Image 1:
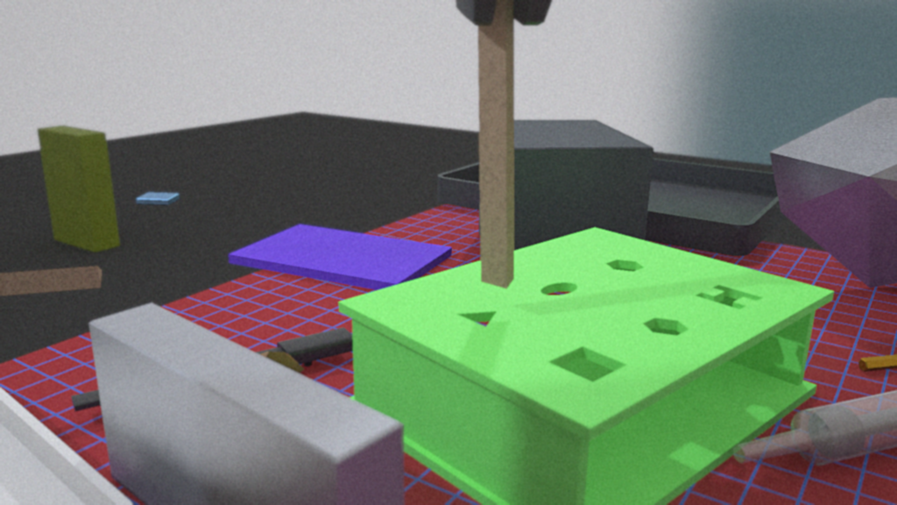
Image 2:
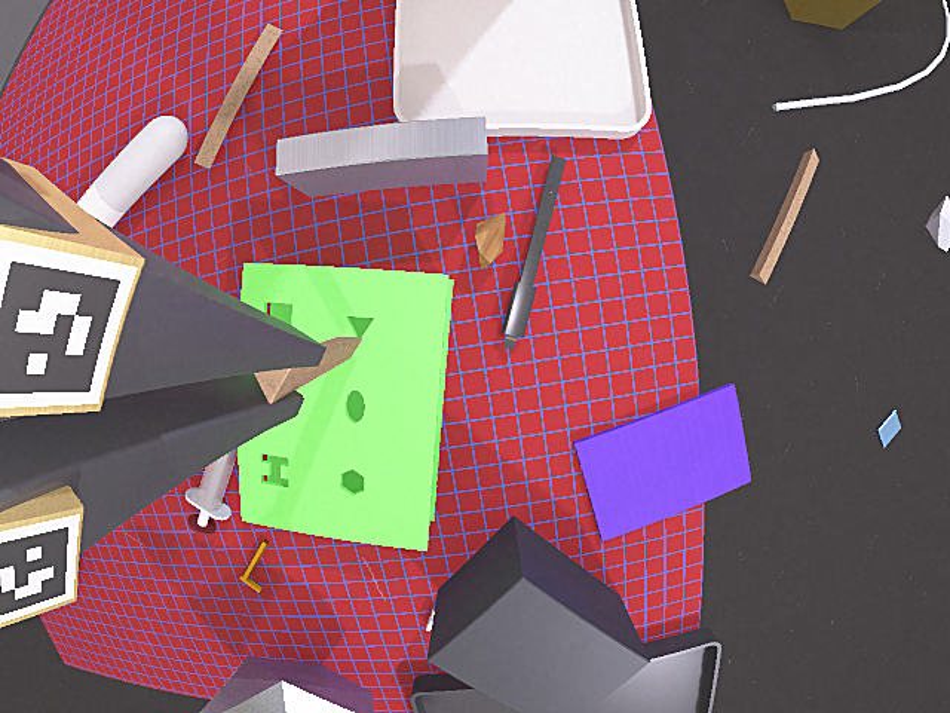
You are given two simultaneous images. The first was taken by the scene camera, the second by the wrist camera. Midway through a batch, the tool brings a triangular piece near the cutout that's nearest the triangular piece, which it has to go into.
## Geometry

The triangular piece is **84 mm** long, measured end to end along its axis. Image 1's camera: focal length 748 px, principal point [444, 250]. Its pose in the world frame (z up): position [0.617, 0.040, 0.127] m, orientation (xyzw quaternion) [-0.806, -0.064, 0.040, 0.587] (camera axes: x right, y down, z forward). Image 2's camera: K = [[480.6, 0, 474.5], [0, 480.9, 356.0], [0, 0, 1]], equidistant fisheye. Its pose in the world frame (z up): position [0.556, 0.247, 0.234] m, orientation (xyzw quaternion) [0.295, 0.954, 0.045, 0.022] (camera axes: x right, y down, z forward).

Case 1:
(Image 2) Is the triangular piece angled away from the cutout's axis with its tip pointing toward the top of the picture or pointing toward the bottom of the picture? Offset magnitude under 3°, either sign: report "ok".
ok
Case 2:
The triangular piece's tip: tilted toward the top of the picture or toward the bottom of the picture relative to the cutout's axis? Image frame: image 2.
up
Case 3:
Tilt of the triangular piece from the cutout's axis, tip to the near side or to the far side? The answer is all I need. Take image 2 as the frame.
far side
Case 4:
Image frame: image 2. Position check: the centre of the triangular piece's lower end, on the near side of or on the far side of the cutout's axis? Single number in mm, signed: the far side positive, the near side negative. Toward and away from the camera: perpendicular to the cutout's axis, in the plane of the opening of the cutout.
2.6
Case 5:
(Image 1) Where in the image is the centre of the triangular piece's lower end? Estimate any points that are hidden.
[500, 283]
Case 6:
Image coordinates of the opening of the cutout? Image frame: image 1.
[479, 317]
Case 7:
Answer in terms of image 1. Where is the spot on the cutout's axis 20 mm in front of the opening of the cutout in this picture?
[481, 245]
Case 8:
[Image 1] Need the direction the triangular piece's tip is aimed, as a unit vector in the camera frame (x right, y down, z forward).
[0.02, 0.97, 0.26]
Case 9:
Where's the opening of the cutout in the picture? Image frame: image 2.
[359, 325]
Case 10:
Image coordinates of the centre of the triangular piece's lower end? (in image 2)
[351, 344]
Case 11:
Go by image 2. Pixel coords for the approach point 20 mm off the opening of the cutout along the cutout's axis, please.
[345, 327]
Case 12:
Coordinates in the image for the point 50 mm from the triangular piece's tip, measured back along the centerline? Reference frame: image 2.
[314, 360]
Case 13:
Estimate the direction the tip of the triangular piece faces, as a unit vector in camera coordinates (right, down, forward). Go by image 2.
[-0.05, -0.11, 0.99]
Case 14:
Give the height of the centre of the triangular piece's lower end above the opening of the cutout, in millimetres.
8.3 mm
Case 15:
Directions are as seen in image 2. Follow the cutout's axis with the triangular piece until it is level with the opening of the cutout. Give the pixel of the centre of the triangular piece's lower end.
[356, 342]
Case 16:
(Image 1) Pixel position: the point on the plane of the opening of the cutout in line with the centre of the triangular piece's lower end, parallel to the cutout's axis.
[499, 311]
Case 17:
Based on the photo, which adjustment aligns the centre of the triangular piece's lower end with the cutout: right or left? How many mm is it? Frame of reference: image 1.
left, 5.3 mm
